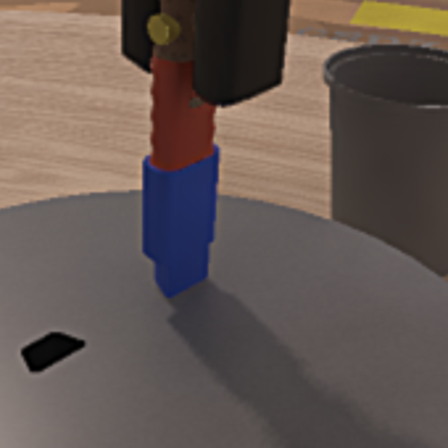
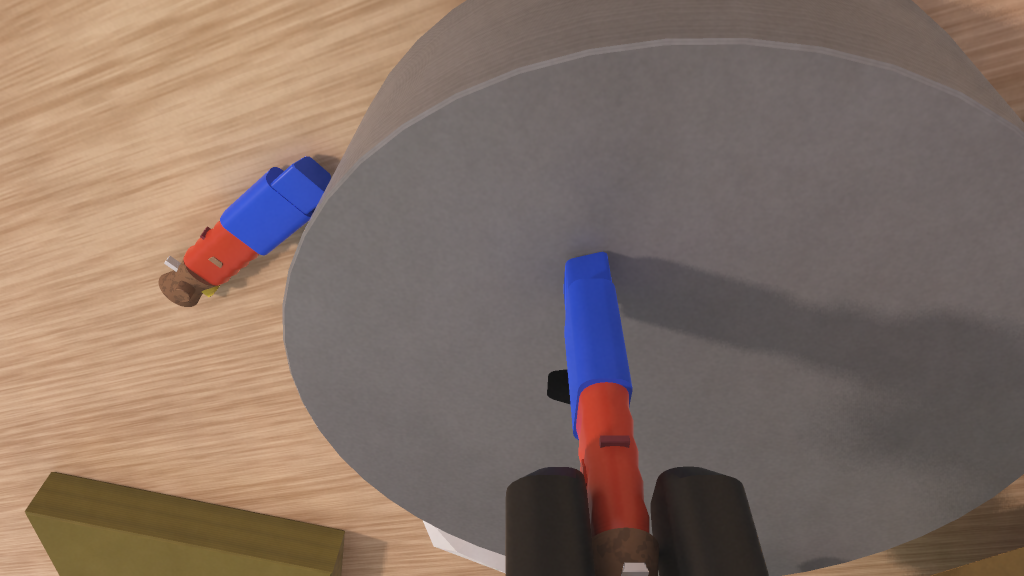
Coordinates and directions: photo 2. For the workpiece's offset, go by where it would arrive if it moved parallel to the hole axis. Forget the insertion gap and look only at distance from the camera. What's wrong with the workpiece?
Too close to the camera.

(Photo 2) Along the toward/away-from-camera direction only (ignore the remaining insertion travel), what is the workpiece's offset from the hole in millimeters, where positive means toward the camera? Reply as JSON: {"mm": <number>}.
{"mm": 23.8}

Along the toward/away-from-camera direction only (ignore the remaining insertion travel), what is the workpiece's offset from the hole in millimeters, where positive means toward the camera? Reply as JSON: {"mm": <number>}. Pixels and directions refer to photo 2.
{"mm": 23.8}

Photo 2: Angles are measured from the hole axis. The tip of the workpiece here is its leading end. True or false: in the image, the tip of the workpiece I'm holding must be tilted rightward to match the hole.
True

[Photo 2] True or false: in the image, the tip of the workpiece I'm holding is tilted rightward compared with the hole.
False

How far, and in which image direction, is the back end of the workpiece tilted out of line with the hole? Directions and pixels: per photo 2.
7° to the right

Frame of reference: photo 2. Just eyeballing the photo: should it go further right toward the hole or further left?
It should go further left.
